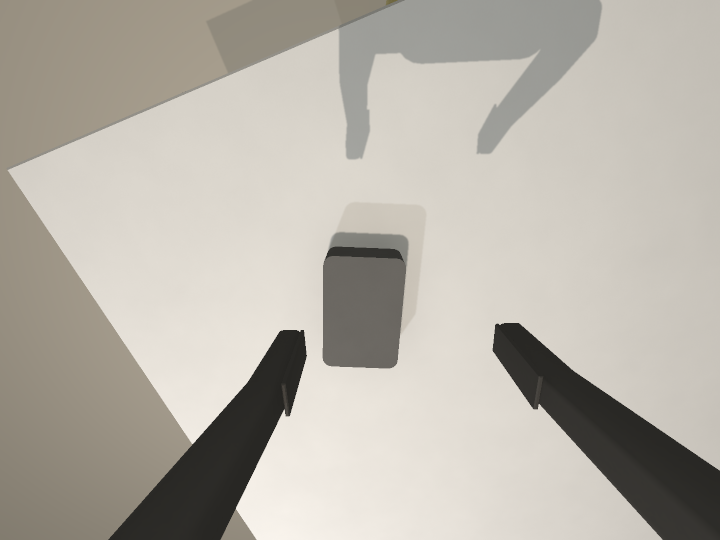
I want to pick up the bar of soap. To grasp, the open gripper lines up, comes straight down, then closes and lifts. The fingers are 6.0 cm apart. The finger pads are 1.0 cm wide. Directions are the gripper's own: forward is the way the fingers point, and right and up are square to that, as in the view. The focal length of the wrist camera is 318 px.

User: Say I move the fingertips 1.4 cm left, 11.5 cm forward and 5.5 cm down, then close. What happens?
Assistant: It's held firmly, and lifts cleanly.

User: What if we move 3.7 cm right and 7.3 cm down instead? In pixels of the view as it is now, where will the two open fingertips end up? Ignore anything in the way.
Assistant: [416, 502] and [570, 498]

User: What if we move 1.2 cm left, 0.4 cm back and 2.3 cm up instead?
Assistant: [255, 280] and [465, 273]

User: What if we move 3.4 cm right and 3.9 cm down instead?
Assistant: [411, 435] and [580, 430]

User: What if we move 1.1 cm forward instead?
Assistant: [310, 325] and [480, 320]

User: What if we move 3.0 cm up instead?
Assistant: [296, 253] and [503, 245]

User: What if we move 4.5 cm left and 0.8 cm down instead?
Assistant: [172, 369] and [352, 363]

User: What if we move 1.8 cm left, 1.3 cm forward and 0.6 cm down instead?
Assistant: [264, 340] and [427, 335]
